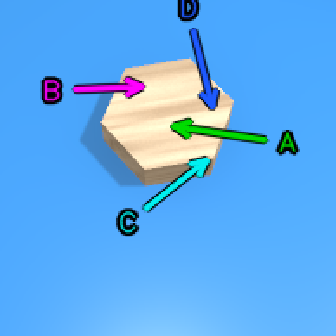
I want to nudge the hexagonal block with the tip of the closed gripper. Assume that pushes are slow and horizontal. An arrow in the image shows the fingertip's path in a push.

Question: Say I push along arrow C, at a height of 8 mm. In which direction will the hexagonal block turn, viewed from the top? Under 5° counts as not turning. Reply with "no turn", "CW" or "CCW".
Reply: CCW

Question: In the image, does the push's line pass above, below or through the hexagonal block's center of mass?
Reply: Below it

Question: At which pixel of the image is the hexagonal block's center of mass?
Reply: [167, 121]

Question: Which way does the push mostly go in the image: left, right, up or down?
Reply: right

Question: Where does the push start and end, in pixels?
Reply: From [146, 208] to [206, 160]
